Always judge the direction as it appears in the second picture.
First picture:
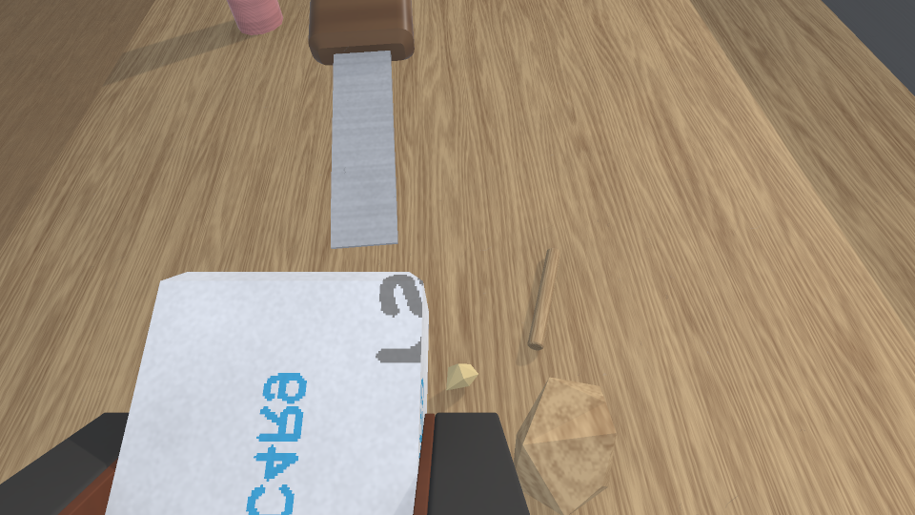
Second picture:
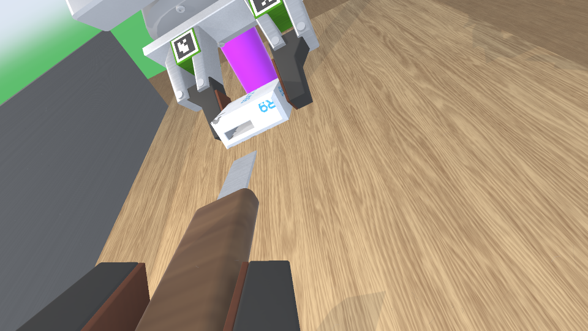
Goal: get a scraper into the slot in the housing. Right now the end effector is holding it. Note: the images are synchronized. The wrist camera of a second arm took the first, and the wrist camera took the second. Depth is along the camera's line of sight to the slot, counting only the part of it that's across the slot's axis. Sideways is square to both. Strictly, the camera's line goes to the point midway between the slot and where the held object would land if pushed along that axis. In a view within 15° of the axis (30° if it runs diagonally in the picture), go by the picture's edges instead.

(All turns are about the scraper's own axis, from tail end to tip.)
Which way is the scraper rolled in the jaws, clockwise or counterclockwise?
Counterclockwise
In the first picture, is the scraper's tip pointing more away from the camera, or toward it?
Toward
